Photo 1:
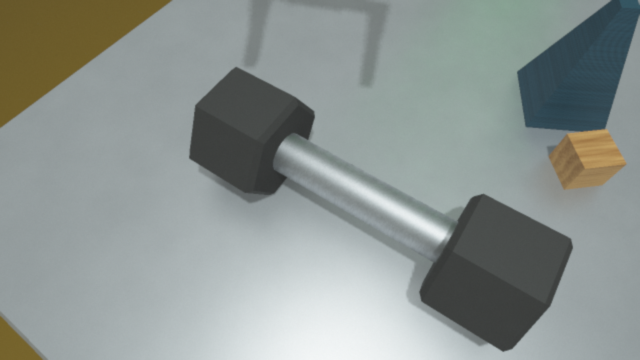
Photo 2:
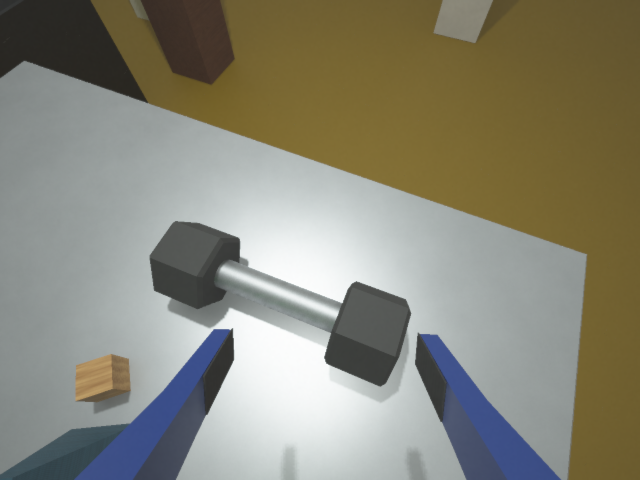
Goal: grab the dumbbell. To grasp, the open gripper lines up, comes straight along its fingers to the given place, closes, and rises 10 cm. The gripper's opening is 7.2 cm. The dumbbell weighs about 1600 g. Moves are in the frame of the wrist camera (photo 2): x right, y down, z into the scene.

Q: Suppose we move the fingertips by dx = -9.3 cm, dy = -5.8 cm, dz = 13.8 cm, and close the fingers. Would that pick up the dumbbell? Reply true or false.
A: false

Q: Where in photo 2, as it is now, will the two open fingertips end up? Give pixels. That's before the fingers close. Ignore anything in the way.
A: (164, 219) and (252, 221)
